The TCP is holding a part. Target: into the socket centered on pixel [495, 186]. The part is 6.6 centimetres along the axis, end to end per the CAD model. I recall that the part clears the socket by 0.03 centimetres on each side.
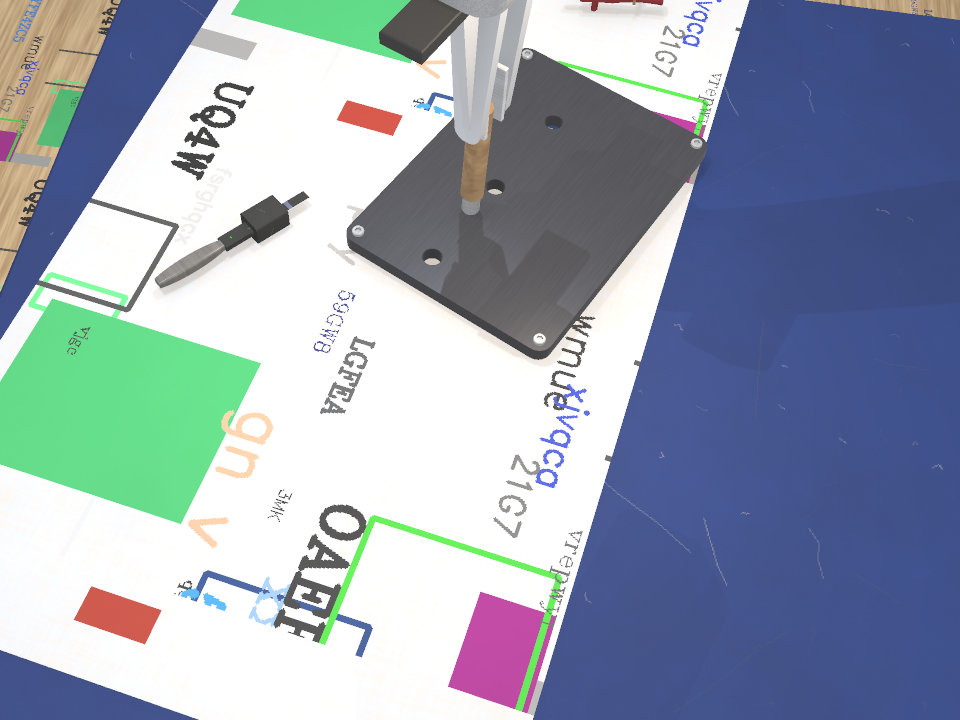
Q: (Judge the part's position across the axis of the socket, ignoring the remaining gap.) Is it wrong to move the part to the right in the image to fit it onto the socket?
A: No

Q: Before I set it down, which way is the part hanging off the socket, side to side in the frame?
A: Left

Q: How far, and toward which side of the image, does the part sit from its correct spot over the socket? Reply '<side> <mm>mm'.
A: left 10.5mm

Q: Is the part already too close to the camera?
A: Yes

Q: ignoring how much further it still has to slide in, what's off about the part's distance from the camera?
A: it's too close

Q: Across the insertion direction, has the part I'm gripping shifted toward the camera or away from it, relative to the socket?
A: It has shifted toward the camera.
